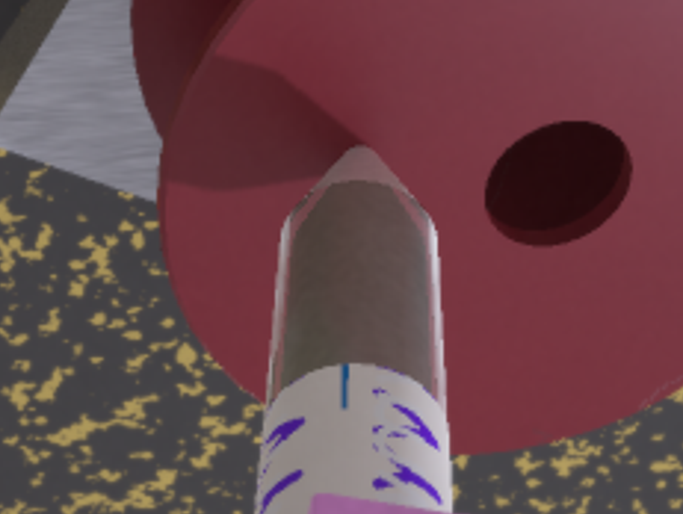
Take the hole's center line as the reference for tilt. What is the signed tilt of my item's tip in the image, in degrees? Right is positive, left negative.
11°
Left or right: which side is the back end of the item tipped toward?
Left
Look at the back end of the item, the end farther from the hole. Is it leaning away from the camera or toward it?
Toward it
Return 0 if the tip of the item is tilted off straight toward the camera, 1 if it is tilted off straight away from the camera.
1
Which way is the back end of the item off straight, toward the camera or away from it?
Toward the camera, by 7°.
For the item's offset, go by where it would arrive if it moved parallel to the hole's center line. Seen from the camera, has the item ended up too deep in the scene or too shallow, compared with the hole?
Too shallow
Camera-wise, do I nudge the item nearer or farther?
farther
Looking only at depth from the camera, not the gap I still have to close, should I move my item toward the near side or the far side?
Toward the far side.
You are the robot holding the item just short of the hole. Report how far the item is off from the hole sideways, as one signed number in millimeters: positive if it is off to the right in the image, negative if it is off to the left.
-12.4 mm
